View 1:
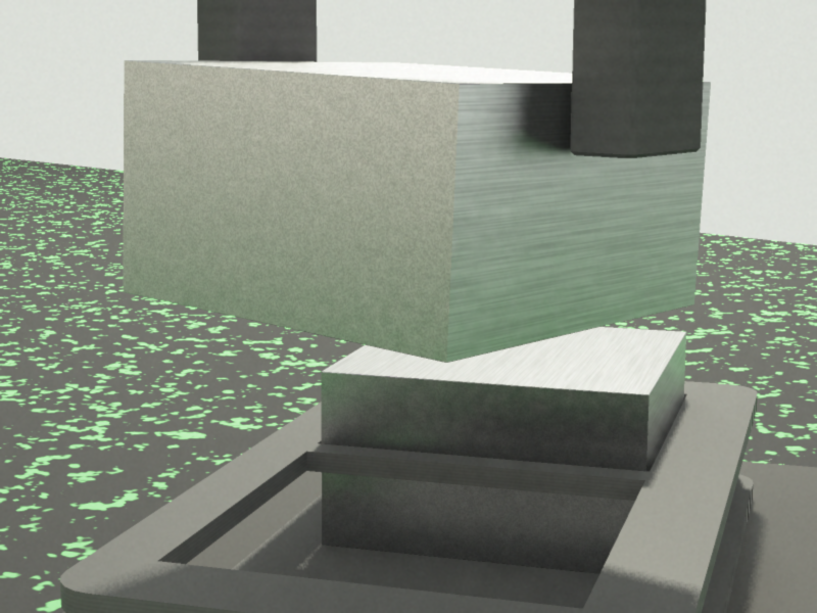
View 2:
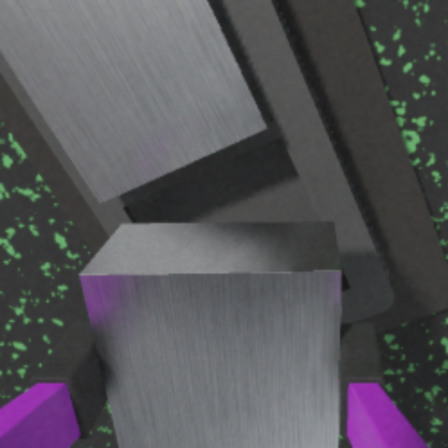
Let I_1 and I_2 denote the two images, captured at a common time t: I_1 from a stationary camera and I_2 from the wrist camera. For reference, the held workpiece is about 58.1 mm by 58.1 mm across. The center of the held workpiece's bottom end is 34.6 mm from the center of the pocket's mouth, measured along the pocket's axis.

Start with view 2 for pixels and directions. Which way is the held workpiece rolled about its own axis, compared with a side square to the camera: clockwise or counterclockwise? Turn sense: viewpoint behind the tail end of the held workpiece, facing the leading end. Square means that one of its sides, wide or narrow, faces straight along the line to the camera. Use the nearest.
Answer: Counterclockwise

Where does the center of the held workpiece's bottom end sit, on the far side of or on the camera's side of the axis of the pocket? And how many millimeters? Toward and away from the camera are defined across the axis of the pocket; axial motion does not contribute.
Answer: 4.6 mm to the far side

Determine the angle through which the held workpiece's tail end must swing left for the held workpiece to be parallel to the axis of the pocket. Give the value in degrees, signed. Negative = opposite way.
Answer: 1.6

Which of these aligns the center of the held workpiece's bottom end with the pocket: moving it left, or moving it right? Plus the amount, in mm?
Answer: 4.6 mm left

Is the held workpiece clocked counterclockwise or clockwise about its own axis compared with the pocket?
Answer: Clockwise

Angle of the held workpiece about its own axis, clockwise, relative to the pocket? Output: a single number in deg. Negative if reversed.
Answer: 23.4

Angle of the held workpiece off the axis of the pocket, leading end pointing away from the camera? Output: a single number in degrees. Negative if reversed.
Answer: 1.3
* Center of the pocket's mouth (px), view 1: [422, 517]
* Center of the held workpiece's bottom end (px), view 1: [413, 298]
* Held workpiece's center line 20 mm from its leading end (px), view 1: [419, 158]
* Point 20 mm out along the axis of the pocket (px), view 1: [423, 388]
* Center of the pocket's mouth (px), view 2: [241, 249]
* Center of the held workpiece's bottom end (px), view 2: [236, 314]
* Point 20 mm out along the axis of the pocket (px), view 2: [232, 274]
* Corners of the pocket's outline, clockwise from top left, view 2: [122, 207], [281, 136], [351, 288], [208, 342]
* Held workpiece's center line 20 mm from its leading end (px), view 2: [228, 351]
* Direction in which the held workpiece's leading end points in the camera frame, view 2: [-0.03, -0.46, 0.89]
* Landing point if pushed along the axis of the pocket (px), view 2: [250, 264]
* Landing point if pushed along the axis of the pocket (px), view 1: [412, 530]
